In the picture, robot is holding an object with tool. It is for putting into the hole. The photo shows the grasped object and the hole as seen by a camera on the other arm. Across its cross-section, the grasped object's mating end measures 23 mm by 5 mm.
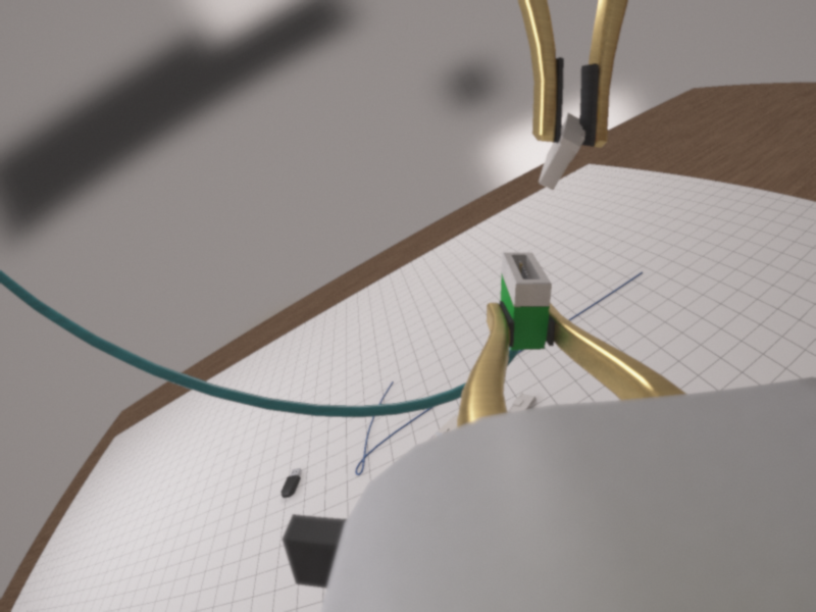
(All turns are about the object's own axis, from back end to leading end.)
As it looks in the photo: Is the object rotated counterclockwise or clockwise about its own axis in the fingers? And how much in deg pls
Clockwise, 28°

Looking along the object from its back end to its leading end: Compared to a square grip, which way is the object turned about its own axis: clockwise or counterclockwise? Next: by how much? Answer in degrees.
Clockwise, 28°
